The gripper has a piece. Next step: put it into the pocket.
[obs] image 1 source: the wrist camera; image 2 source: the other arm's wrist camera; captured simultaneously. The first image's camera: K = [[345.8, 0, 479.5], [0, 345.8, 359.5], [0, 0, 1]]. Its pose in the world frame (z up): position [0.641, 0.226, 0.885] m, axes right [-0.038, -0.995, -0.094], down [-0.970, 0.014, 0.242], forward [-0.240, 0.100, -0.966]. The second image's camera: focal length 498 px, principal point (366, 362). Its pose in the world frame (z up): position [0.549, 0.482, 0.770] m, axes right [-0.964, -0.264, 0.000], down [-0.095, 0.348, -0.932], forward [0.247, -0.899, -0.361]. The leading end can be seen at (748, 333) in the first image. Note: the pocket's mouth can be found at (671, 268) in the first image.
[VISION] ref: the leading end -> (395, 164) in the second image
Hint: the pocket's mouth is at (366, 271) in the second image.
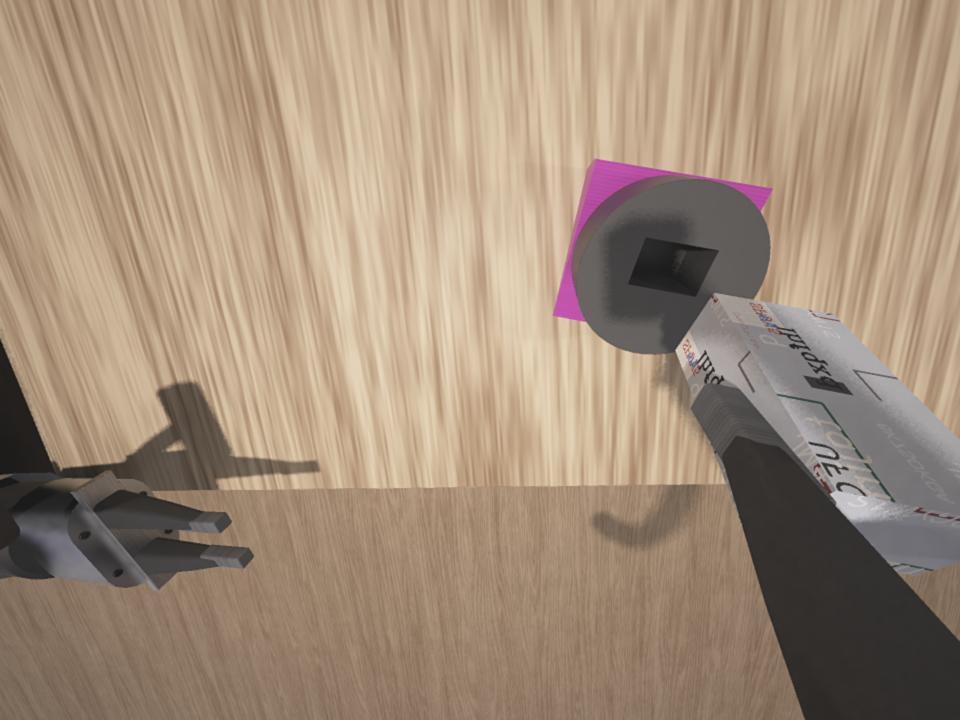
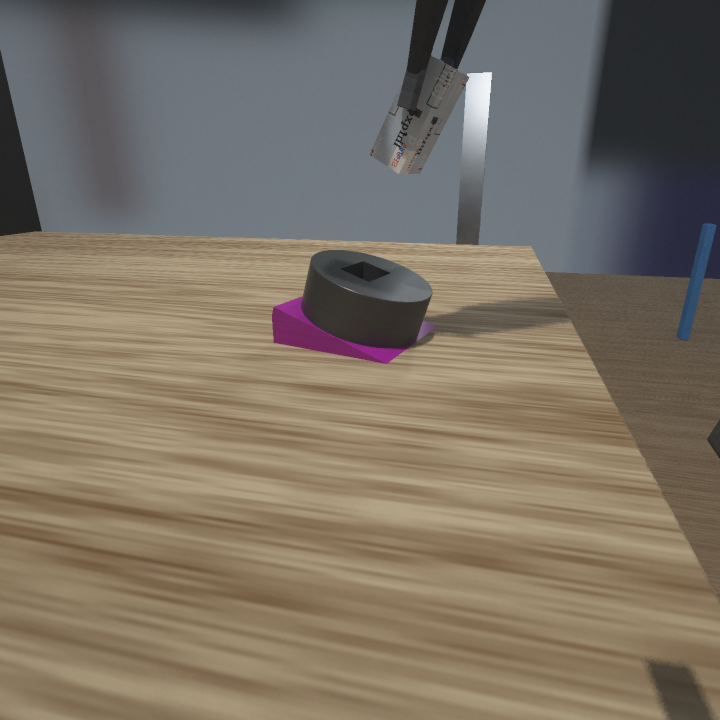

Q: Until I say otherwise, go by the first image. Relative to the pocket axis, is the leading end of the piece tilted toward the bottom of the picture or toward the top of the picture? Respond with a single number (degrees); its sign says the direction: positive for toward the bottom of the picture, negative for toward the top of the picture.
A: -12
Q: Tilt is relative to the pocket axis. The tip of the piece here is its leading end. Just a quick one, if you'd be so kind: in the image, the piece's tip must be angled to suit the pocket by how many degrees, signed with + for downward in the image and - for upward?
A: +12°
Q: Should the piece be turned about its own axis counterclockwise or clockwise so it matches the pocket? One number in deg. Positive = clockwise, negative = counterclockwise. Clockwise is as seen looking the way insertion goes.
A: 0
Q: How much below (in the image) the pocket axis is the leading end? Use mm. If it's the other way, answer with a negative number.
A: 0.0
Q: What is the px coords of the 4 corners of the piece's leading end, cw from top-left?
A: (714, 292), (833, 314), (777, 369), (675, 350)
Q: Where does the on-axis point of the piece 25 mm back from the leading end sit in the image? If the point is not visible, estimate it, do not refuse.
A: (787, 394)
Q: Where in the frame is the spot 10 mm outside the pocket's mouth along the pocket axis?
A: (678, 274)
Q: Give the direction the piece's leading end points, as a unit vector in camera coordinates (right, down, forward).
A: [0.16, -0.67, 0.72]
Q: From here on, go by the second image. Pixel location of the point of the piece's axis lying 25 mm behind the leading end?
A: (414, 124)
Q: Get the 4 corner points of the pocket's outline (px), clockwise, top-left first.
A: (339, 268), (363, 261), (390, 273), (368, 282)
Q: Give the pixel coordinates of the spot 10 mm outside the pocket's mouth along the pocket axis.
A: (369, 257)
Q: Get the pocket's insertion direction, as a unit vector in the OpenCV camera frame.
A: [-0.26, 0.84, 0.47]
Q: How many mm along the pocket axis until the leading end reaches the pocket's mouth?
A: 71.4 mm
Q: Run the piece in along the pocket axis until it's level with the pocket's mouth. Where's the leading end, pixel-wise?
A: (366, 271)
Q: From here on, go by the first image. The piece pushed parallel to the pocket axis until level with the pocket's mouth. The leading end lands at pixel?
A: (671, 267)
